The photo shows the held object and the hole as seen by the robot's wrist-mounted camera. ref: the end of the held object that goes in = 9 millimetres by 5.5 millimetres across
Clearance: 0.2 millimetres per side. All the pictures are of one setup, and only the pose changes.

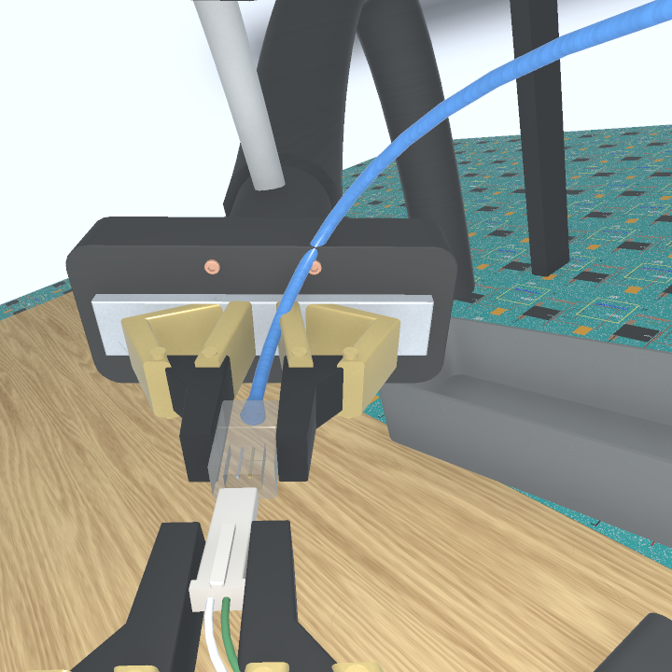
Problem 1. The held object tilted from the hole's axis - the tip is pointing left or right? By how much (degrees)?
right, 1.7°
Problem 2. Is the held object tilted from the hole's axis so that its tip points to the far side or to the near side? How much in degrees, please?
far side, 10.5°
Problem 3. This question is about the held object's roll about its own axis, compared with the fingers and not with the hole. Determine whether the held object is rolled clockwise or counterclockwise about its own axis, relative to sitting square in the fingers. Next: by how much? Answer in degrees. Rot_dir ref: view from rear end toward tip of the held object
0.0°
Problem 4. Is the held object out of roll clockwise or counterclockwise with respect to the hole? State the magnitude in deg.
counterclockwise, 1.0°
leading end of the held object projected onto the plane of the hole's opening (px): [242, 476]

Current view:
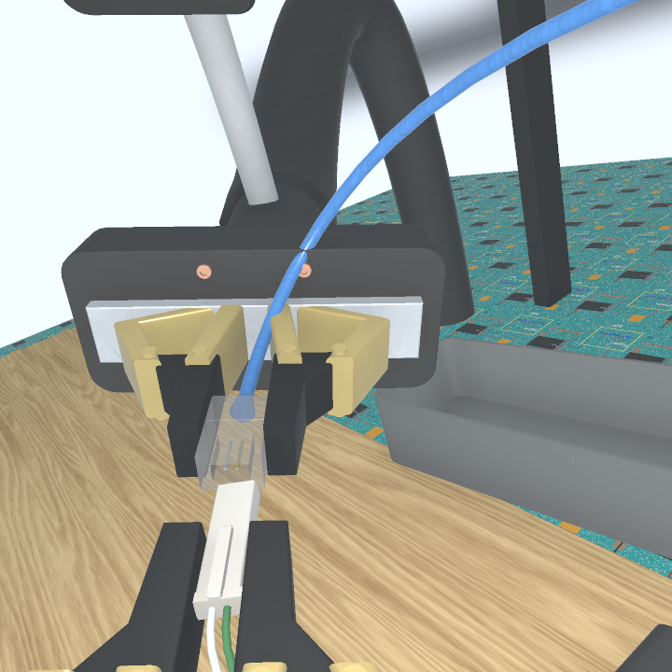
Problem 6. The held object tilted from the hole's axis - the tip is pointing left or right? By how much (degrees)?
left, 0.4°
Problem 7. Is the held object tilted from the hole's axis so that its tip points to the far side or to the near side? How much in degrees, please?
near side, 2.6°
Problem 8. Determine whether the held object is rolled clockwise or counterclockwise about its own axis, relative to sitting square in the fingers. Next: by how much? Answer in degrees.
counterclockwise, 10.5°
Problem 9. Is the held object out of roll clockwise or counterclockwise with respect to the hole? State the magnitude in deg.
counterclockwise, 10.5°
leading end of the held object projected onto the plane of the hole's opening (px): [243, 467]

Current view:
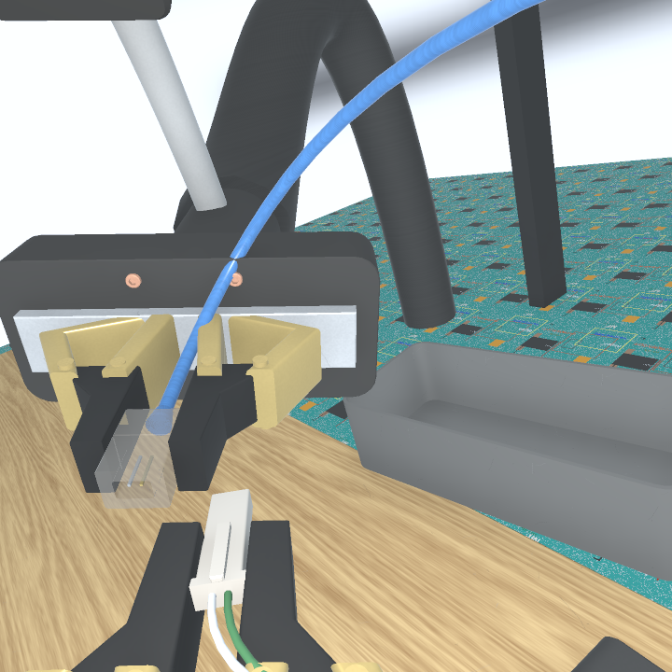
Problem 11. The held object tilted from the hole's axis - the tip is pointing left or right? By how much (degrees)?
left, 0.4°
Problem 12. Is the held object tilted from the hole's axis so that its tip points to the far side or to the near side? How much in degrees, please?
far side, 12.2°
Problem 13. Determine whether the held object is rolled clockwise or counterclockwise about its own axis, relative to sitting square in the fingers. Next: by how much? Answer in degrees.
counterclockwise, 6.2°
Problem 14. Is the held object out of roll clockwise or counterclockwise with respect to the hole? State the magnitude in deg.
counterclockwise, 5.7°
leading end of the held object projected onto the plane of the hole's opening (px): [234, 489]

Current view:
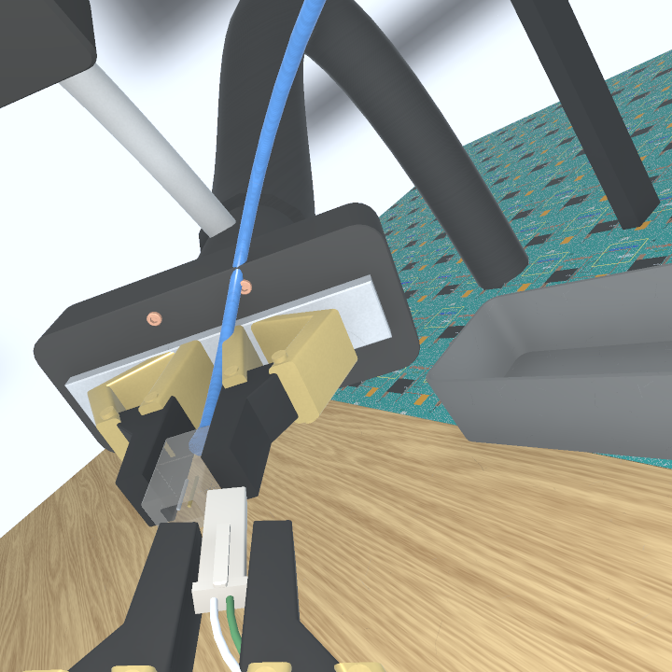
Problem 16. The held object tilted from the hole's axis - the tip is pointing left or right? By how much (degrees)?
left, 5.3°
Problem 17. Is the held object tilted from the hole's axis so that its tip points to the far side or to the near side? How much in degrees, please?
far side, 7.8°
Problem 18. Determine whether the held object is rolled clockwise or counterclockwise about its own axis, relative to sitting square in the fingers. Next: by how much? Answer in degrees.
clockwise, 0.1°
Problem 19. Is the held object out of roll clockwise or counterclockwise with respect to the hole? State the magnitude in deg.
clockwise, 20.4°
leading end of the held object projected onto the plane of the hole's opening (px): [228, 493]

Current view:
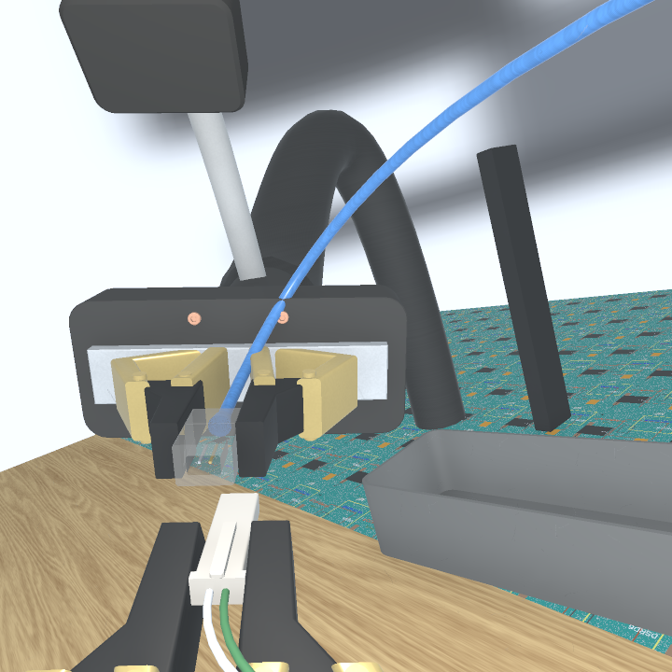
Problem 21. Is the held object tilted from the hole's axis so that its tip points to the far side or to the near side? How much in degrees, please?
far side, 0.2°
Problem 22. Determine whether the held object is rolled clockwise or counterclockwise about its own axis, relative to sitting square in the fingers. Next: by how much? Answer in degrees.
0.0°
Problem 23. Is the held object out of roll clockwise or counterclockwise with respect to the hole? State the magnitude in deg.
0.0°
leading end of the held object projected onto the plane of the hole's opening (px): [250, 461]

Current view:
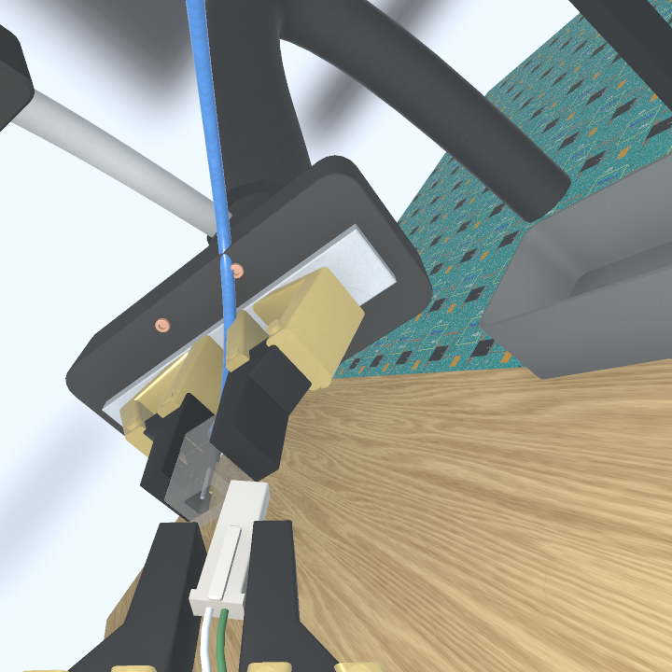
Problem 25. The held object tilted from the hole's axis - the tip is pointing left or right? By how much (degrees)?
right, 5.3°
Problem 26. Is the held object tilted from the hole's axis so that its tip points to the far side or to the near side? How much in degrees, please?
near side, 6.4°
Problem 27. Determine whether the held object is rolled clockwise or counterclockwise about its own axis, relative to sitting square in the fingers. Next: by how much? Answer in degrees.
counterclockwise, 0.3°
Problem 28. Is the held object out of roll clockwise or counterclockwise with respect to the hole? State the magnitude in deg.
clockwise, 36.4°
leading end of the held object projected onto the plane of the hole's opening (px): [251, 483]

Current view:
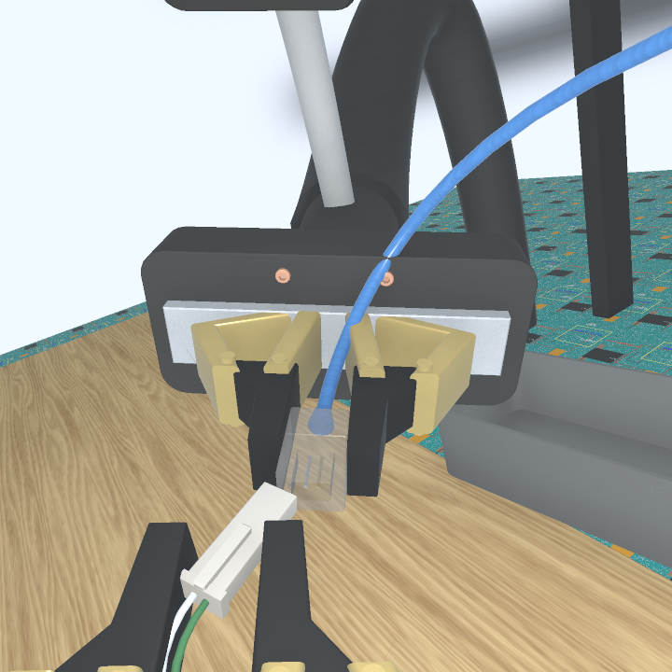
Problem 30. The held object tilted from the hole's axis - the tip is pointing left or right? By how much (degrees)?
right, 22.9°
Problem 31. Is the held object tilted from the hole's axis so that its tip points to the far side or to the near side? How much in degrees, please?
near side, 4.3°
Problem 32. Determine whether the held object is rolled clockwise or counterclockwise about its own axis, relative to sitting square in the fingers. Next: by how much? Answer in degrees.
clockwise, 2.2°
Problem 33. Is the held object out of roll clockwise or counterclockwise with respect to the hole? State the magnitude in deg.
clockwise, 2.2°
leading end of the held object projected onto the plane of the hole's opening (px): [282, 489]
